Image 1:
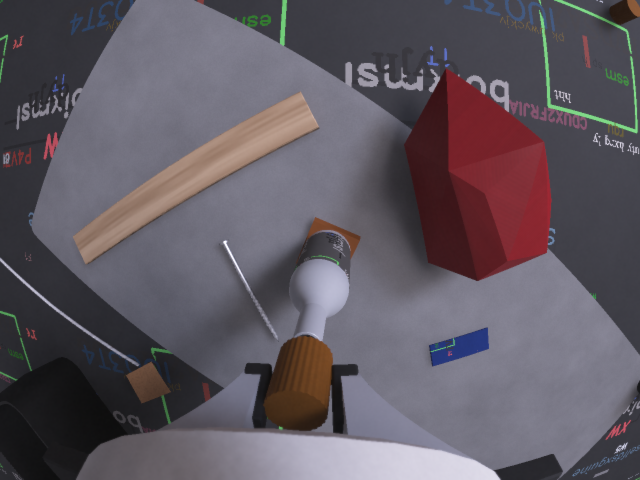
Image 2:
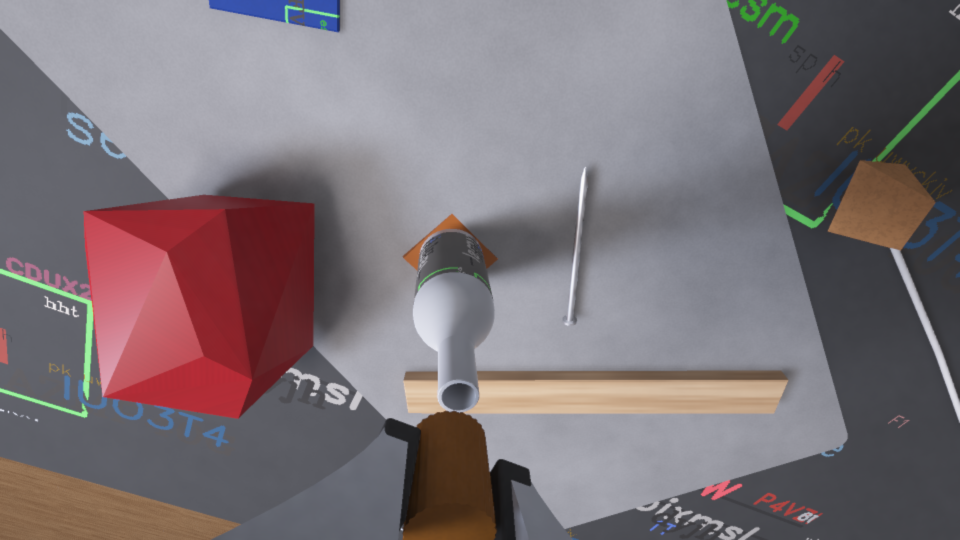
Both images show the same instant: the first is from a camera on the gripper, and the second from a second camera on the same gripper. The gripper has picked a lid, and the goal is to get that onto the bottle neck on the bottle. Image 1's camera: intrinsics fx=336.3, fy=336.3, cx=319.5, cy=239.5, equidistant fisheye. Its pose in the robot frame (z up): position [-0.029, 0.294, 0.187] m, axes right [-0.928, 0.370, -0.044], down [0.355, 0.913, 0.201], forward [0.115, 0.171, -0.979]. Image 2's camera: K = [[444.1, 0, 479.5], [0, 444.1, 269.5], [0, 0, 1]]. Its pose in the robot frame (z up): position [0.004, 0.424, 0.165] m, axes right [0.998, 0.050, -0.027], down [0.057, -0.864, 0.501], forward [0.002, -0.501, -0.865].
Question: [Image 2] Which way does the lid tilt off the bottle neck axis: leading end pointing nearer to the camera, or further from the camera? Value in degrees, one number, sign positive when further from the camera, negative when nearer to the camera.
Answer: 1
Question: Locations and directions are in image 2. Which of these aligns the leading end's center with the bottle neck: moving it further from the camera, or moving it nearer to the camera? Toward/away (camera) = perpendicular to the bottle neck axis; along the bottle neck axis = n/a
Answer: nearer
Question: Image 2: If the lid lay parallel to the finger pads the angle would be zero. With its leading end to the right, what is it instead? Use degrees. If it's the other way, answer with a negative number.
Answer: -5
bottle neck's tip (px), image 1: (306, 344)
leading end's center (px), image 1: (306, 357)
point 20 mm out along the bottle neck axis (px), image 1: (297, 384)
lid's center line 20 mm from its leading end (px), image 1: (296, 405)
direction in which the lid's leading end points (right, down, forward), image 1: [0.09, -0.34, 0.94]
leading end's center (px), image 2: (448, 439)
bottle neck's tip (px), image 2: (458, 396)
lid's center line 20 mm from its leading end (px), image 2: (449, 522)
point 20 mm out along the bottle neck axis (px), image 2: (462, 463)
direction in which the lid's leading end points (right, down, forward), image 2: [-0.07, -0.40, 0.91]
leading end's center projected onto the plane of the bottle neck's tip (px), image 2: (447, 405)
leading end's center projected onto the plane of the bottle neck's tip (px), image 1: (310, 336)
